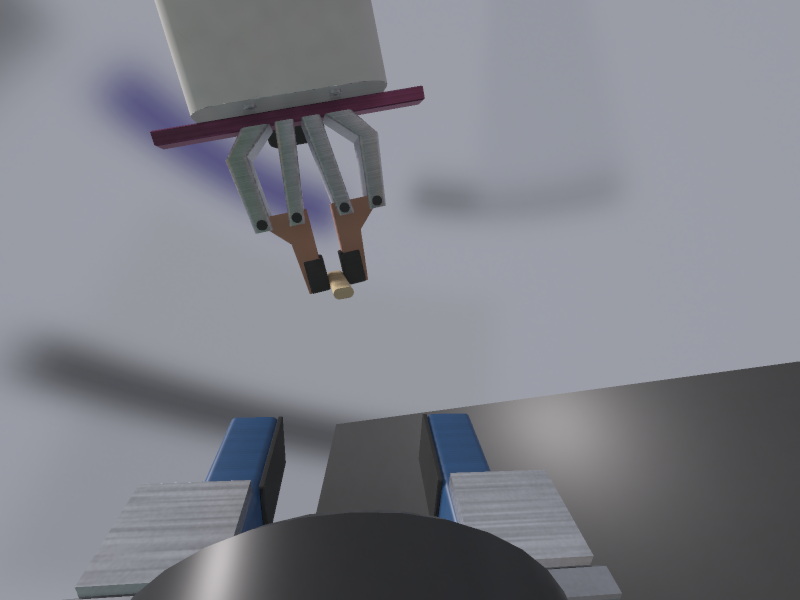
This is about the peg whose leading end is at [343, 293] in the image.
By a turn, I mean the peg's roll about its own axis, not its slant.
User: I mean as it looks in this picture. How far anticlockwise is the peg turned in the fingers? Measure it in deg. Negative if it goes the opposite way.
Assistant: -5
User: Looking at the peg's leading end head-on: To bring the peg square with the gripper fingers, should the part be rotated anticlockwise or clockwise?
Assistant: anticlockwise
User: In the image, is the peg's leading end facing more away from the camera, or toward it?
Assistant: toward
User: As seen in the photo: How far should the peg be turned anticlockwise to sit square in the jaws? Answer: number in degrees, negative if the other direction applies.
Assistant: 5
